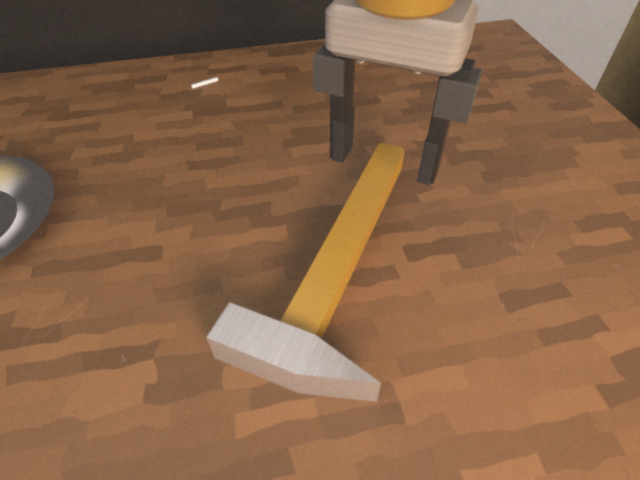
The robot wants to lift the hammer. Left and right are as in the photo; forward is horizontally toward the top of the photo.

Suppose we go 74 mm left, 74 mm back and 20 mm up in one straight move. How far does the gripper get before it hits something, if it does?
All the way
